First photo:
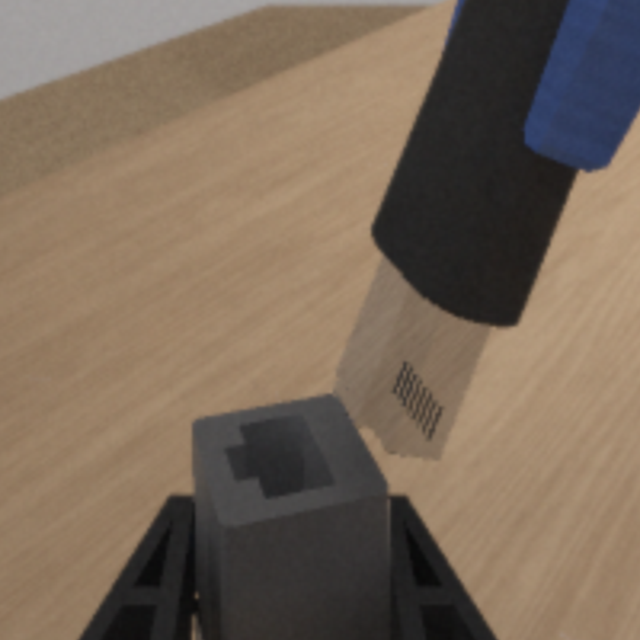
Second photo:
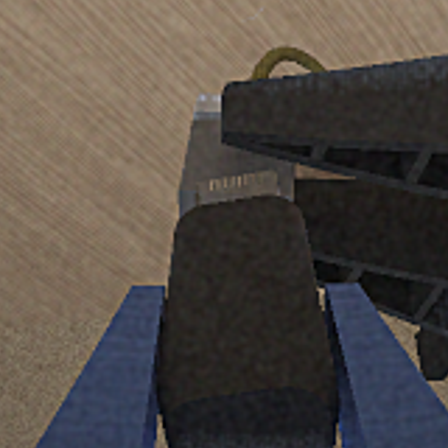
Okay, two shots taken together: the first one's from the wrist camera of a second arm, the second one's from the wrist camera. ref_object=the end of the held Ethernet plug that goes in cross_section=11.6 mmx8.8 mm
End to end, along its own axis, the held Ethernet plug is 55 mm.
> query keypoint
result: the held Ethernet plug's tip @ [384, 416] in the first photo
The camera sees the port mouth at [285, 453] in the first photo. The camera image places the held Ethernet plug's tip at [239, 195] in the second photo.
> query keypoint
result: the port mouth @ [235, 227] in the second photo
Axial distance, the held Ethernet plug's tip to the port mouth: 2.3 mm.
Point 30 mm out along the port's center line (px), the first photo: [277, 149]
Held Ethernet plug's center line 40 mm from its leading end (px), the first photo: [529, 56]
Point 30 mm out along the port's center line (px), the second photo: [213, 392]
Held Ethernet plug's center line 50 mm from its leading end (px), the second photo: [248, 408]
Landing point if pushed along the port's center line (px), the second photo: [241, 184]
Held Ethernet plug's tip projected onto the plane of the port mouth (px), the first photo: [385, 439]

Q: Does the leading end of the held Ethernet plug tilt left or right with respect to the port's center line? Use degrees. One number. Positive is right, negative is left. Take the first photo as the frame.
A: -25

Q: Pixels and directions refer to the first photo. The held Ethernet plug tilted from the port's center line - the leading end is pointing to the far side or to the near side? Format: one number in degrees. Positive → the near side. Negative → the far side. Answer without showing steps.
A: +1

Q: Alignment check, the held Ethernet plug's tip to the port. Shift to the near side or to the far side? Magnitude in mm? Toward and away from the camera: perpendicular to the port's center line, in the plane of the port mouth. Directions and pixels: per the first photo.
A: Near side, 2.1 mm

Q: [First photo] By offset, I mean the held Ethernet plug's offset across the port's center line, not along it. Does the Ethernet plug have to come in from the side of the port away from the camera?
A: Yes

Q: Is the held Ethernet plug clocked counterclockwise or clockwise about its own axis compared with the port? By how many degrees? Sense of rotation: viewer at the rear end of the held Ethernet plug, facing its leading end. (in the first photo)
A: Counterclockwise, 10 degrees

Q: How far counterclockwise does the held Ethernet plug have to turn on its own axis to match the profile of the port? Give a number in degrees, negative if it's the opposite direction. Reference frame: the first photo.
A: -10

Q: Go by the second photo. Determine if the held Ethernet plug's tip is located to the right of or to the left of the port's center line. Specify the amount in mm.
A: 0.0 mm

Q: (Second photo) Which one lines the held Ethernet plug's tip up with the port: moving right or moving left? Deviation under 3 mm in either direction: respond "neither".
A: neither
